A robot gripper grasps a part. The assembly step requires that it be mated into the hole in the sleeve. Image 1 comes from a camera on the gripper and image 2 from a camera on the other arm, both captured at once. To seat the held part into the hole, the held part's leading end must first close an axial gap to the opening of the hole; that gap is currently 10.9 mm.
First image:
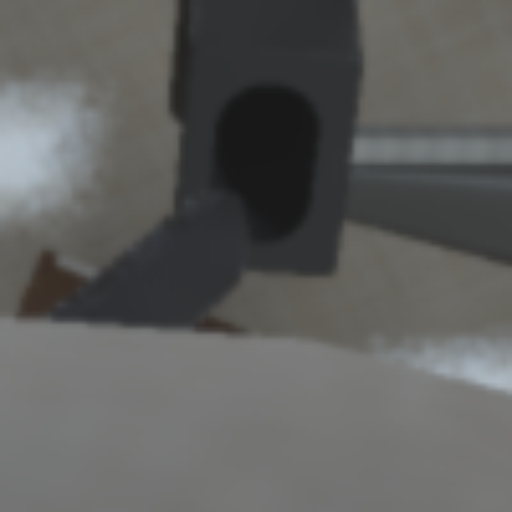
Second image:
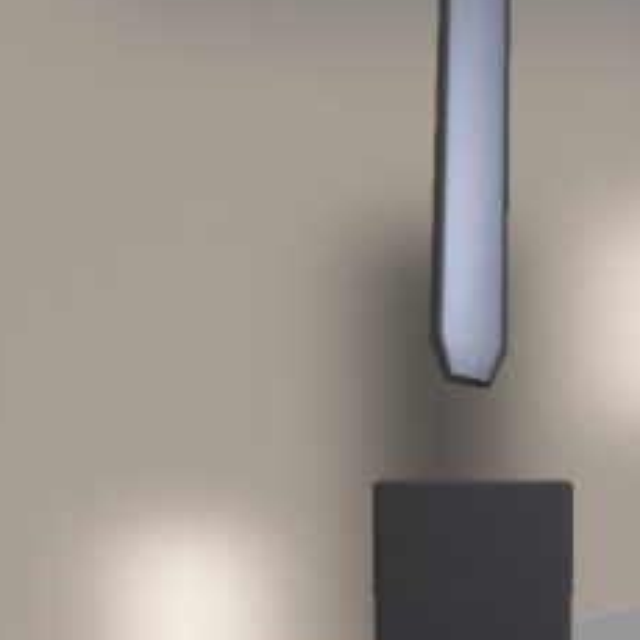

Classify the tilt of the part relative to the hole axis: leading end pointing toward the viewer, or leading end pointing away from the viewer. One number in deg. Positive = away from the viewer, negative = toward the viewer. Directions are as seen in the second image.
-21.1

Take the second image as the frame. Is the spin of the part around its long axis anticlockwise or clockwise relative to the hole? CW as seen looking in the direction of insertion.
Anticlockwise

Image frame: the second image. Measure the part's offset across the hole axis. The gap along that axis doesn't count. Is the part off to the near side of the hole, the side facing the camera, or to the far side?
far

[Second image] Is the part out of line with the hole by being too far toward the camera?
No

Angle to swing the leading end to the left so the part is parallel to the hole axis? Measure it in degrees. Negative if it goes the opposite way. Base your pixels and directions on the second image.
-0.9

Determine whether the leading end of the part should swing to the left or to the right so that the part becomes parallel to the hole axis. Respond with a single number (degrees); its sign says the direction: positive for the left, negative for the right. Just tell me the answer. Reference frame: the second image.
-0.9

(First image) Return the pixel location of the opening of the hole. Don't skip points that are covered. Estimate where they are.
[263, 165]

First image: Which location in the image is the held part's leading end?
[237, 222]

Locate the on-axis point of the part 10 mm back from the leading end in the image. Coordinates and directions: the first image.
[185, 267]

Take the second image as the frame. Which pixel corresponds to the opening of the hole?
[473, 488]

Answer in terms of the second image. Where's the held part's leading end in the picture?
[467, 381]

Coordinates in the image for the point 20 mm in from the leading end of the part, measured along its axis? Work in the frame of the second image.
[470, 213]

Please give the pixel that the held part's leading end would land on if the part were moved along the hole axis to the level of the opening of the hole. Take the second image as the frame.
[467, 490]

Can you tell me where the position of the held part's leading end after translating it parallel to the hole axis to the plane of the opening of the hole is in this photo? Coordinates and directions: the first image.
[239, 169]

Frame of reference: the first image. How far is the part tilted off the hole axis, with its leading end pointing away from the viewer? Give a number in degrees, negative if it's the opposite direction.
2.6

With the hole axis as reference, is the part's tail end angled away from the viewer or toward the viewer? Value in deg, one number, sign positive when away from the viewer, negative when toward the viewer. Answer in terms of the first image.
-2.6
